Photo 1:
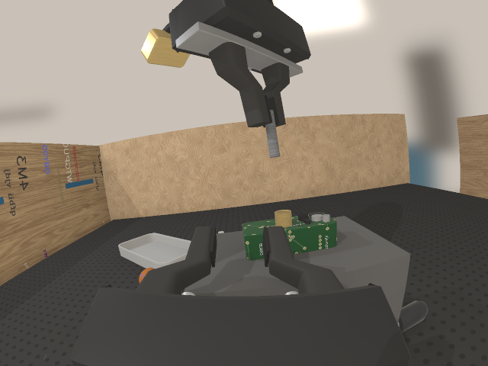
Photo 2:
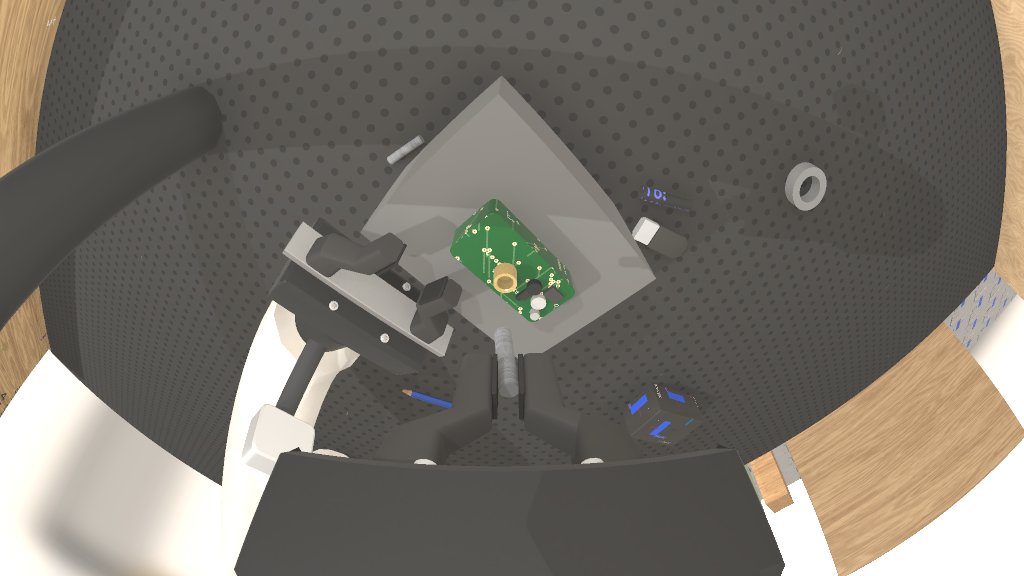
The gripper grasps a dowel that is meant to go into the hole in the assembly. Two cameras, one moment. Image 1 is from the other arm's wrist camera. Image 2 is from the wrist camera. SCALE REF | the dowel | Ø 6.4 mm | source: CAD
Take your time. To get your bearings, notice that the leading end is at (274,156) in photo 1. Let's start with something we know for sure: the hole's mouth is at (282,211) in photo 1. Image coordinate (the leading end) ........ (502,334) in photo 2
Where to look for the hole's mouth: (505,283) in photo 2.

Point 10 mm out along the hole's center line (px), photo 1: (281,196)
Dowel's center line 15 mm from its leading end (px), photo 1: (271,132)
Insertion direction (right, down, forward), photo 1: [0.12, 0.99, 0.12]
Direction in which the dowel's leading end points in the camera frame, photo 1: [0.13, 0.99, 0.01]
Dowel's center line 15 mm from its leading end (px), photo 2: (505,360)
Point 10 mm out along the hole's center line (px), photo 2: (505,297)
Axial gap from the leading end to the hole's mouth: 34.4 mm
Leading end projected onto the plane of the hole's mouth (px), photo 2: (503,280)
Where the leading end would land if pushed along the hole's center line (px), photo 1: (280,211)
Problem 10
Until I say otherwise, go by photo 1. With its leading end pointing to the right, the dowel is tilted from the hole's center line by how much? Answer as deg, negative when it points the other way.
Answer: +2
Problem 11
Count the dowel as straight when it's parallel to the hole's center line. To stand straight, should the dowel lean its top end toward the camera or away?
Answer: toward
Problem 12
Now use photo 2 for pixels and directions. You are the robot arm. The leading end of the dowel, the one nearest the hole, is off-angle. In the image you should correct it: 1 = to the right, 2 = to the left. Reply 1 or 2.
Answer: 1
